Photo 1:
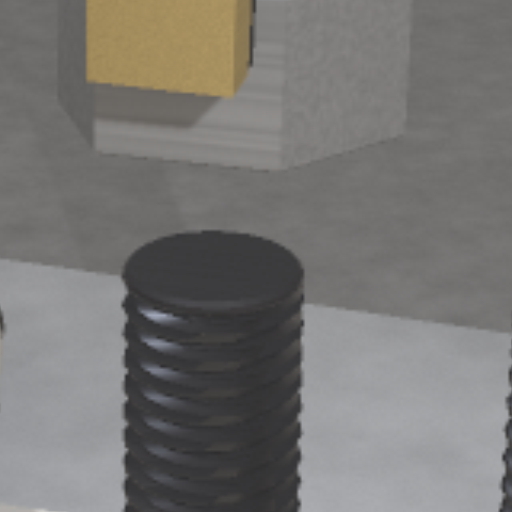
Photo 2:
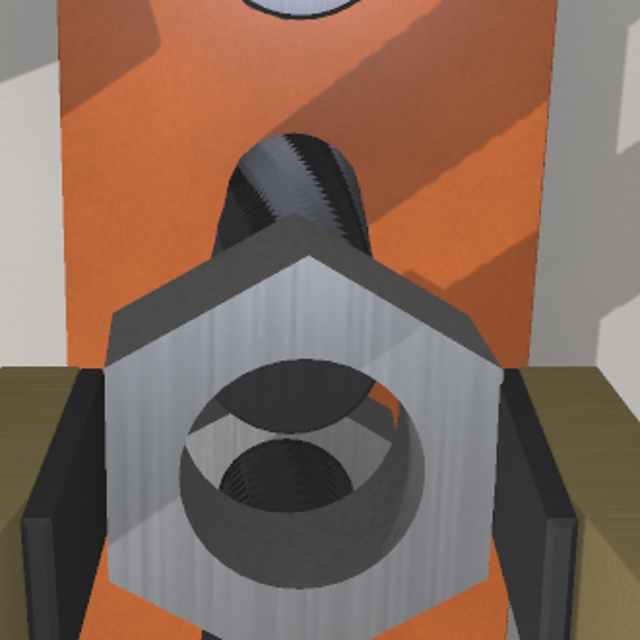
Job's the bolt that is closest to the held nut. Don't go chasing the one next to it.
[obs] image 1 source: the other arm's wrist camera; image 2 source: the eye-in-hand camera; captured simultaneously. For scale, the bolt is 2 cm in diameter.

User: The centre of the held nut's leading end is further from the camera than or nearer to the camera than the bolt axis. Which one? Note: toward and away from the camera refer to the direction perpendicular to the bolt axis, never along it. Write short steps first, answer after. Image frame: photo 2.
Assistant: Photo 2: leading end at (289, 411), bolt at (290, 346)
Photo 1: leading end at (226, 119), bolt at (213, 264)
Let g be the gap along the axis, d the offset away from photo 2's camera, and s the offset to the right in photo 2
s ≈ 0.0 mm
In photo 2 it looks 5.9 mm out along the axis: 0.28 g + 0.96 d = 5.9
In photo 1 it looks 15.0 mm out along the axis: 0.91 g - 0.1 d + 0.4 s = 15.0
Solving: g = 16.6 mm, d = 1.3 mm
Answer: further

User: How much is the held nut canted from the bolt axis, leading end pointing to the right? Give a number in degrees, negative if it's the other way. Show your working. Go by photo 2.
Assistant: Leading end at (289, 411)
10 mm back along its center line: (296, 448)
If it were straight, that would be at (288, 447)
The difference has a component of 8.1 px to the right
At about 11.6 px/mm, that's 8.1 / 11.6 = 0.7 mm
Its tail end leans asin(0.7 / 10) = 4° that way, so its leading end points to the left
Answer: -4
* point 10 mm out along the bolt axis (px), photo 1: (214, 177)
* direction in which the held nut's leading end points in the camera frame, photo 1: [-0.01, 0.96, 0.29]
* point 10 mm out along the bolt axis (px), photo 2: (289, 376)
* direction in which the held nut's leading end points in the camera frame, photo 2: [-0.07, -0.36, 0.93]
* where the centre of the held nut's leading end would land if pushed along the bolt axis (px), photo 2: (290, 359)
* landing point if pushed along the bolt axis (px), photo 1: (225, 266)
